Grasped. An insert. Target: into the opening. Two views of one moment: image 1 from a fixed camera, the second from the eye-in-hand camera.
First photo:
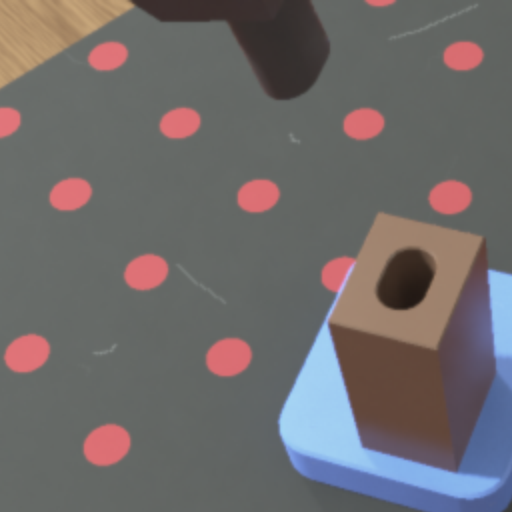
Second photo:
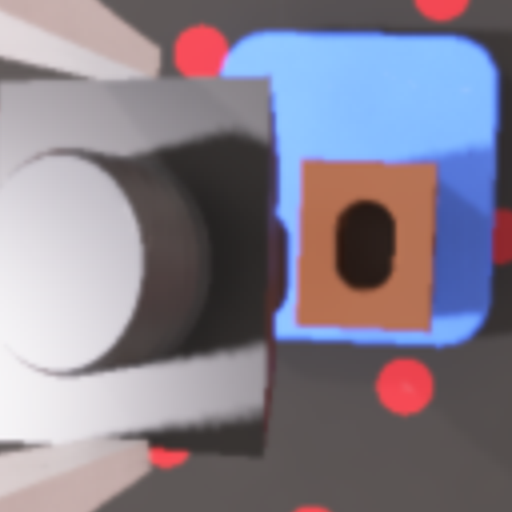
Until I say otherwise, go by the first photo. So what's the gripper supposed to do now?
Swing the insert's tail end 11.3 deg right and 6.9 deg to the near side, pivoting on its leading end. Shift the insert 11.3 mm right and 3.1 mm to the near side. Then slide it straight in.
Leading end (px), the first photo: (298, 68)
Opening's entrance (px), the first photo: (407, 277)
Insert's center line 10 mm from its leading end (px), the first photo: (272, 17)
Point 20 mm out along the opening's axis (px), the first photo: (395, 210)
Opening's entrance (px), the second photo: (365, 245)
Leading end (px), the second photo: (257, 264)
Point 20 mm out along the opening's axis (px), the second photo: (359, 244)
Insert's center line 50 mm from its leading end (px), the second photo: (80, 262)
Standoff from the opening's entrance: 54.2 mm
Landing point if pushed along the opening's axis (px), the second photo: (297, 260)
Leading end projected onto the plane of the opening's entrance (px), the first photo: (348, 276)
